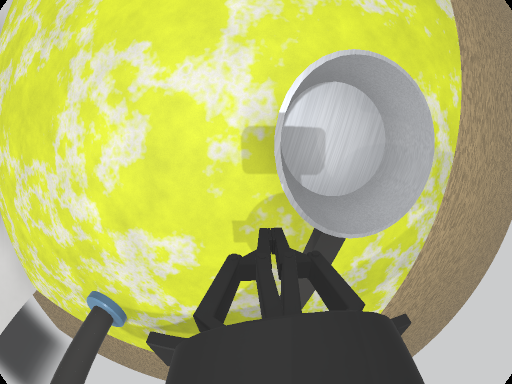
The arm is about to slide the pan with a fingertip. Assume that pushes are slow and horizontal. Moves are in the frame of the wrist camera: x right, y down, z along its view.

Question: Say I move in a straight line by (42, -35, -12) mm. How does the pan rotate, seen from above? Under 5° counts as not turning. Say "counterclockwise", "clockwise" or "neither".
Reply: neither

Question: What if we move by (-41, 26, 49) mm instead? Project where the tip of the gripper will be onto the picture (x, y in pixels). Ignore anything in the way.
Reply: (224, 249)

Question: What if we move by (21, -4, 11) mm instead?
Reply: (295, 226)

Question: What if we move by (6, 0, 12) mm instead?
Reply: (277, 231)
